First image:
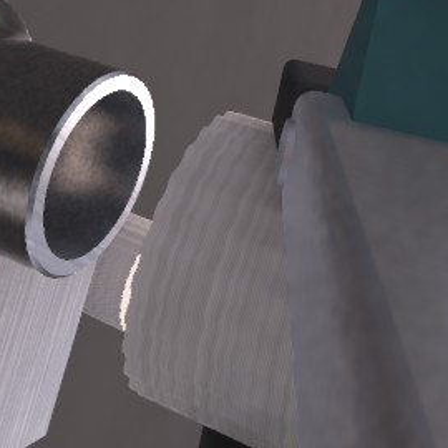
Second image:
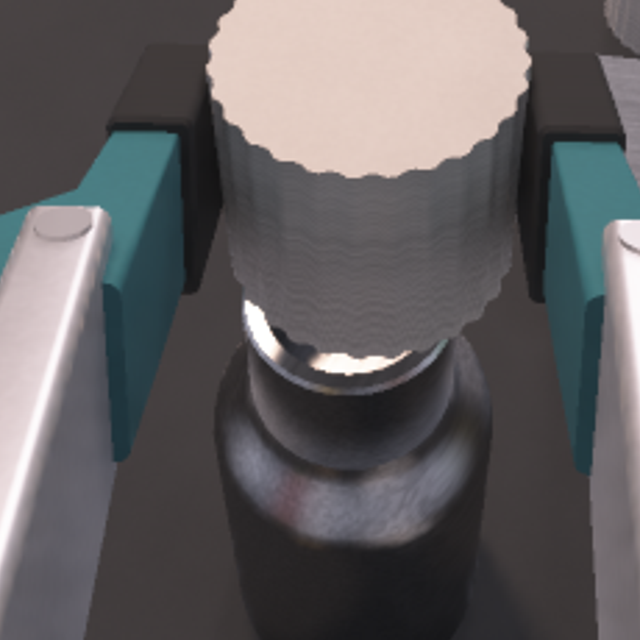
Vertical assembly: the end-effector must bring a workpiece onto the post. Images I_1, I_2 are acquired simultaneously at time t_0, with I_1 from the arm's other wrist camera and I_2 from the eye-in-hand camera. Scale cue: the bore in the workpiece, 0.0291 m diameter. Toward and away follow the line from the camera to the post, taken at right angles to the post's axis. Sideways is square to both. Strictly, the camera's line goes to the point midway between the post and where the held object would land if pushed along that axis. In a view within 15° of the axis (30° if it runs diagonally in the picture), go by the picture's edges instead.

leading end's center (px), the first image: (196, 245)
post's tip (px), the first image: (100, 173)
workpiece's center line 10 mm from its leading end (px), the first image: (272, 274)
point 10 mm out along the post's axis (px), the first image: (163, 197)
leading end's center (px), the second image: (371, 233)
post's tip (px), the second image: (350, 290)
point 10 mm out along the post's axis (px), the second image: (349, 244)
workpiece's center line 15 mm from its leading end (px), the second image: (370, 147)
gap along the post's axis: 1.73 cm
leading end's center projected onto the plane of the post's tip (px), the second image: (372, 315)
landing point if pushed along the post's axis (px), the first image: (80, 199)
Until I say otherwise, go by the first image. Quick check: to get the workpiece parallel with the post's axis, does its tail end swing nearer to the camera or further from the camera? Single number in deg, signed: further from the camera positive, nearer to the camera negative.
-2
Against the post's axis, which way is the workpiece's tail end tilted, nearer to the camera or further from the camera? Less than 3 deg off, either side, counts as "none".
none
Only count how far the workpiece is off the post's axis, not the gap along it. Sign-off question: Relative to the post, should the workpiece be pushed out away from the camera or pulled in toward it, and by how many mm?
Out away from the camera, 2.2 mm
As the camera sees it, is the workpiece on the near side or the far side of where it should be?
the near side
